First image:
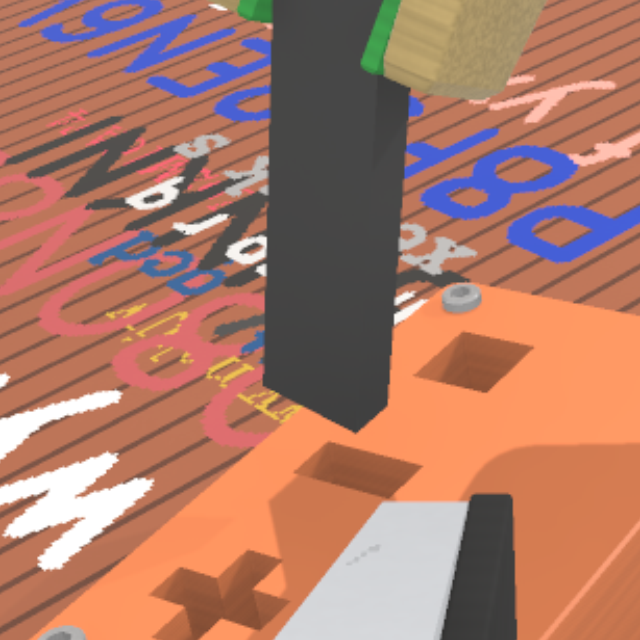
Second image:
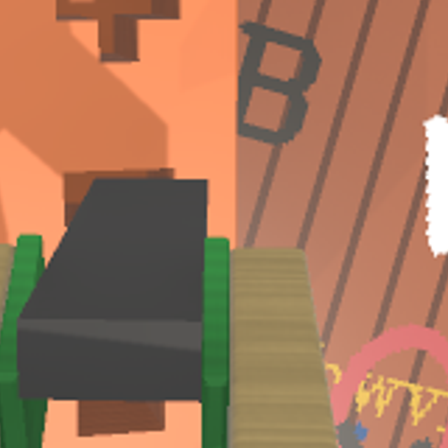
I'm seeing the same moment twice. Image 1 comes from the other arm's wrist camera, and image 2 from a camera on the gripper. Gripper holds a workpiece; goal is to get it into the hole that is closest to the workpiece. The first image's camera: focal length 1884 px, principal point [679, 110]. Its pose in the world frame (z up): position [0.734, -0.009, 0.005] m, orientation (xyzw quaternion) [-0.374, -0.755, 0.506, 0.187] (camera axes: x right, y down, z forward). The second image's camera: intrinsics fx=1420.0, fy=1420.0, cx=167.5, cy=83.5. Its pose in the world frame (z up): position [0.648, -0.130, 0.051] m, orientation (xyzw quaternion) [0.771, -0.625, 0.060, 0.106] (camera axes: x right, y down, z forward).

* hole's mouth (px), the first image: [357, 469]
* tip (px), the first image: [325, 395]
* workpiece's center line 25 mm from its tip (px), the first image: [333, 225]
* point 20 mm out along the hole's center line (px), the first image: [328, 328]
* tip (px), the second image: [151, 203]
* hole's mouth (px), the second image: [119, 197]
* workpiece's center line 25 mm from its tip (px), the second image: [140, 245]
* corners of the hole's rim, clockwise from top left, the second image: [63, 172], [175, 168], [175, 221], [63, 226]
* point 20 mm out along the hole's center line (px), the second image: [153, 226]
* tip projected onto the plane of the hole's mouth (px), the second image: [133, 188]
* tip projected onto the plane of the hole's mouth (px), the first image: [340, 470]
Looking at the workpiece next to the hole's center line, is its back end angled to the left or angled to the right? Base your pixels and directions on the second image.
left
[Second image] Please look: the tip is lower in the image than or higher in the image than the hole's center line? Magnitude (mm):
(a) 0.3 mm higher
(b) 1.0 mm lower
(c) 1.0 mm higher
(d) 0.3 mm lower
c
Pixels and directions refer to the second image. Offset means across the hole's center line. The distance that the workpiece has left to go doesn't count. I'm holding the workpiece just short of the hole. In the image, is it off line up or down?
up
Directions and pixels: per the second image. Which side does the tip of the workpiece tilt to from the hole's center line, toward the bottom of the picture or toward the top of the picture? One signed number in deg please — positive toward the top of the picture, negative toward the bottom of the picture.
0
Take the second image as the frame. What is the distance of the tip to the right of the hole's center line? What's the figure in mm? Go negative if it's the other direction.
1.8
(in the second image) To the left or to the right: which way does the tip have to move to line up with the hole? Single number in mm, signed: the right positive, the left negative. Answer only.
-1.8
